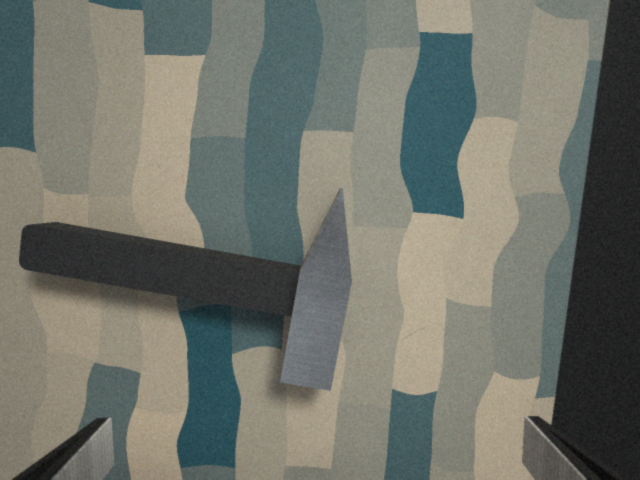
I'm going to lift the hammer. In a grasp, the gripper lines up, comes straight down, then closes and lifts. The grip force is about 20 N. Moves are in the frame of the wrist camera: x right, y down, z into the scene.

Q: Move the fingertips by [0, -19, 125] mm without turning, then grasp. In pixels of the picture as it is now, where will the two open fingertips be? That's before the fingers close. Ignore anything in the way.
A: [225, 299] and [414, 298]

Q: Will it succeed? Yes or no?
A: No

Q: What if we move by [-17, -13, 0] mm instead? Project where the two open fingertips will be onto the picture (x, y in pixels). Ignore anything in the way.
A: [48, 392] and [458, 390]

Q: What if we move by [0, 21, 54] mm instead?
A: [182, 426] and [455, 425]

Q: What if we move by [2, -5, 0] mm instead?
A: [122, 423] and [532, 421]

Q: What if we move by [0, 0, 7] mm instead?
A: [125, 428] and [510, 427]

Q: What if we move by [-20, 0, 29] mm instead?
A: [99, 397] and [421, 396]

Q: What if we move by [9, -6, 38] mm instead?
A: [192, 371] and [495, 370]

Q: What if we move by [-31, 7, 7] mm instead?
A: [17, 453] and [403, 451]
